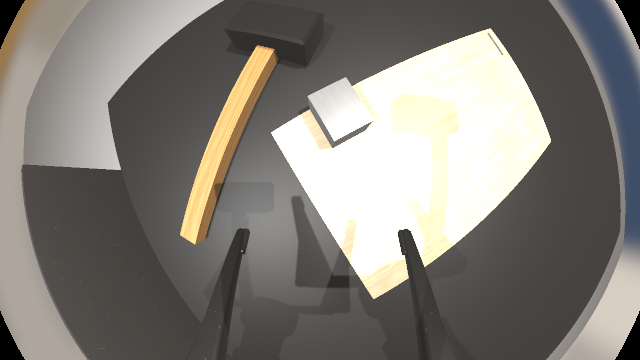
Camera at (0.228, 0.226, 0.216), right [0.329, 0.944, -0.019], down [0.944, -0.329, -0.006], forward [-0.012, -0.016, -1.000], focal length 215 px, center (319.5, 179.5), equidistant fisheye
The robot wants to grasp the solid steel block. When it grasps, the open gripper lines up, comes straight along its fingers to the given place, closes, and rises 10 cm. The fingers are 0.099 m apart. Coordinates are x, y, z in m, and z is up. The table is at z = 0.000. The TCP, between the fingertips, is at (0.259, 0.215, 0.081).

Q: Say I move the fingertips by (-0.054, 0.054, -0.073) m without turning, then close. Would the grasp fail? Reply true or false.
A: true

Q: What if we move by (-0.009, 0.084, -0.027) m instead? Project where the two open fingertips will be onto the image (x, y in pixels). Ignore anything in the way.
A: (359, 177) and (465, 178)

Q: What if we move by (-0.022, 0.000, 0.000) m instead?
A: (238, 199) and (389, 201)

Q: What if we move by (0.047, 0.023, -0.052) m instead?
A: (310, 257) and (413, 254)

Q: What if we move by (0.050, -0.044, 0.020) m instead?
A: (216, 317) and (361, 328)
